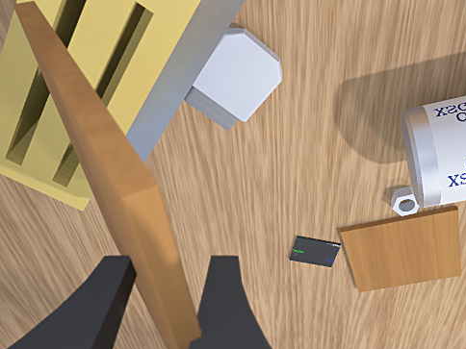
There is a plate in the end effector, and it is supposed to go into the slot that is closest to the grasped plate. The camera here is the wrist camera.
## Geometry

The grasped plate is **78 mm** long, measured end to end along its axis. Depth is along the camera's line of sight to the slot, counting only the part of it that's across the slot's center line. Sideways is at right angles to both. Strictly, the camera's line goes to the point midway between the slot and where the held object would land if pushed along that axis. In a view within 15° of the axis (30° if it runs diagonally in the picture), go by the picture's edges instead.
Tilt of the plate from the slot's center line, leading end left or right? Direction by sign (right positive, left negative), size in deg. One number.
-24
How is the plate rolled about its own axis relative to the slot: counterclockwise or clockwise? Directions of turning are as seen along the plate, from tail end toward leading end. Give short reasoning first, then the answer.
Across its leading end, its midline runs from [69, 138] to [86, 133]
Matched to the slot, that would run from [69, 133] to [86, 138]
So it's rolled about 37° counterclockwise
So: counterclockwise
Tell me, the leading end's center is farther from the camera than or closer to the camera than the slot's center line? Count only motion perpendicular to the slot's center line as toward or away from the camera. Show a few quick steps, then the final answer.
Leading end at [77, 136], slot at [95, 108]
Gap along the axis ≈ 10.9 mm
Pushed straight in, it lands at [91, 115]
Its miss has a component of 8.3 px farther from the camera
Scale that way ≈ 2.8 px/mm
Offset = 8.3 / 2.8 = 3.0 mm
So: farther
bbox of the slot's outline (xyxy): [51, 0, 153, 187]
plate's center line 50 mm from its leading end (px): [137, 248]
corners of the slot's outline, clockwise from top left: [135, 0], [153, 13], [66, 187], [51, 180]
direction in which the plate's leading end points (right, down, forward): [-0.55, -0.58, 0.60]
